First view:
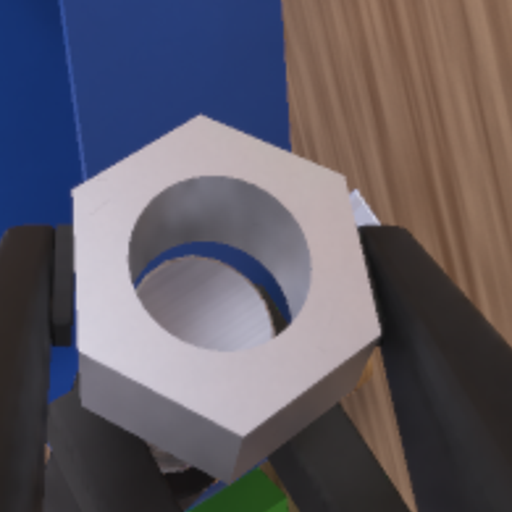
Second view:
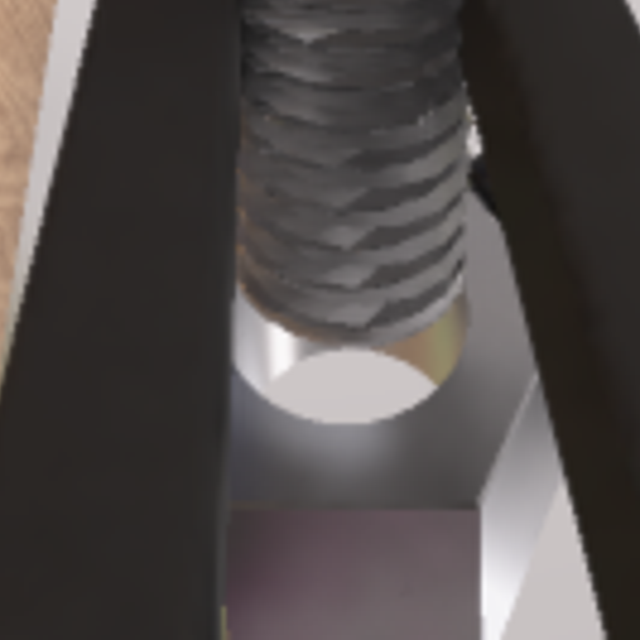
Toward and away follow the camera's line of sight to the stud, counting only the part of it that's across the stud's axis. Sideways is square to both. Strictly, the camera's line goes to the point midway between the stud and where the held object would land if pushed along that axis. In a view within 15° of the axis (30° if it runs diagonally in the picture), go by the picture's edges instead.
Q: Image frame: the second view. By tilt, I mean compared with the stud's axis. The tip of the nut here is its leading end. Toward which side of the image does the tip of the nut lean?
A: Left

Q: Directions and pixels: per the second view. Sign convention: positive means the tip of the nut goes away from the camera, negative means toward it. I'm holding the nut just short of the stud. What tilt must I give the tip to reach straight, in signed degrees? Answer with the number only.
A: 8

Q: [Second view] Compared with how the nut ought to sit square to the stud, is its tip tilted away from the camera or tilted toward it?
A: Toward it
